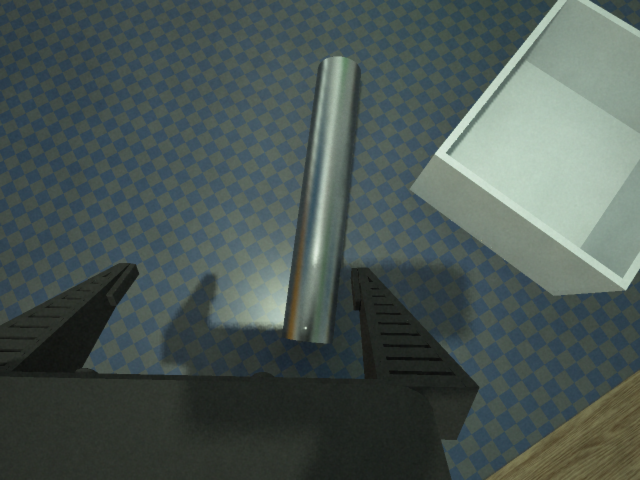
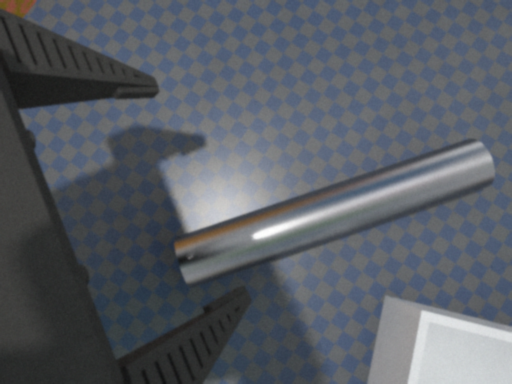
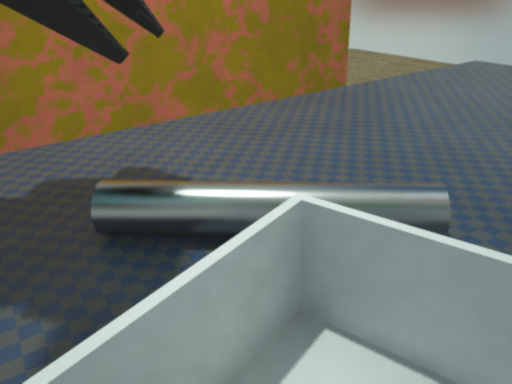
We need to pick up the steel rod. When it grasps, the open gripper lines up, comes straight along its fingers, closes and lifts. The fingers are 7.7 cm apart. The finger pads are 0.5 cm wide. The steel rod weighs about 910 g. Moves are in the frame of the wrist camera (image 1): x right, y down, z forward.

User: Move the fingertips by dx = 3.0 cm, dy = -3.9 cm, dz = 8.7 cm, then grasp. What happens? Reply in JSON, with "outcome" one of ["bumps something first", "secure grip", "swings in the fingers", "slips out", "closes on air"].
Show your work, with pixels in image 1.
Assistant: Open fingertips: (262, 193) and (388, 196)
Their height above the table: 1.7 cm
Way in: clear.
The fingers overlap it by 2.0 cm from their tips.
Width at the pads: 2.9 cm
Once gripped, the pads press on it about 10° from head-on.
Weight: about 910 g
Center of mass: (324, 194)
The pads can hold that.
Answer: {"outcome": "secure grip"}
